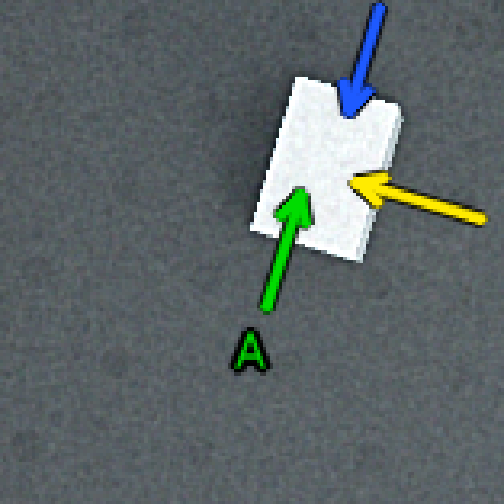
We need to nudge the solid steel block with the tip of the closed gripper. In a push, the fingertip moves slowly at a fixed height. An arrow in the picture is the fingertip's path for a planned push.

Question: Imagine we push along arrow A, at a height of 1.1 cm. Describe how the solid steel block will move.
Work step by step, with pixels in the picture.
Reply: The push goes from [266, 307] to [300, 194].
In the picture, it goes mostly up.
The center of mass is at [330, 172].
The push's line passes left of the center of mass.
Pushing up, left of the center of mass, turns it clockwise.
Answer: It slides, and turns clockwise by about 10° (seen from above).
